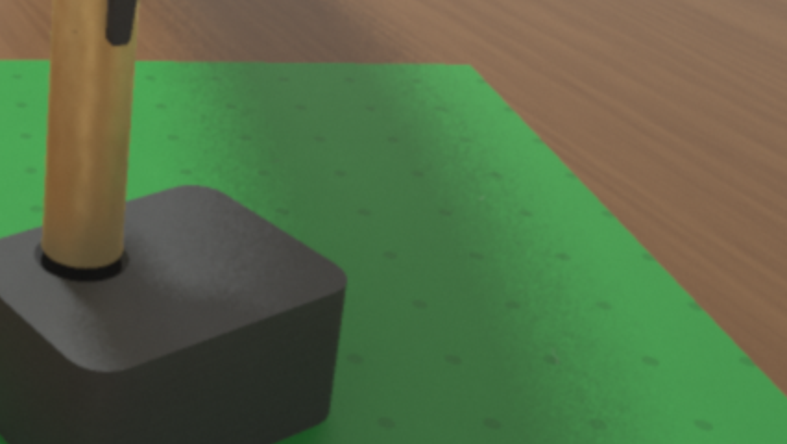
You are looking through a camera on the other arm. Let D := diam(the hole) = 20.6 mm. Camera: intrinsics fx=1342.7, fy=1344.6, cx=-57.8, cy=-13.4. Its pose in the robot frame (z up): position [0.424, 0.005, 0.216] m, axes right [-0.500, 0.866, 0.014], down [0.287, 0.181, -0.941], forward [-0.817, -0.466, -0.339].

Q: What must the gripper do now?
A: It's lined up and straight, so guide it straight in.
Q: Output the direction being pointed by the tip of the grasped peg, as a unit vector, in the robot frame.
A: [0.00, 0.00, -1.00]
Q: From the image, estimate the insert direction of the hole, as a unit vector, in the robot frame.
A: [0.00, 0.00, -1.00]
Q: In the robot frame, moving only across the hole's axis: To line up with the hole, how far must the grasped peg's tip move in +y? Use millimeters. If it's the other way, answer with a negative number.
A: 0.0
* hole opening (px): (81, 256)
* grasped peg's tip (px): (81, 246)
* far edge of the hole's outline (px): (82, 235)
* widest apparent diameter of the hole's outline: 82 px
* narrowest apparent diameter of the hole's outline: 43 px
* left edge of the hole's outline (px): (40, 253)
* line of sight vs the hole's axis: 59°
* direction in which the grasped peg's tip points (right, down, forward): [-0.01, 0.94, 0.34]
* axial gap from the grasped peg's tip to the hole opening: 2.9 mm
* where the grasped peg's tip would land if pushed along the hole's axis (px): (81, 256)
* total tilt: 0°
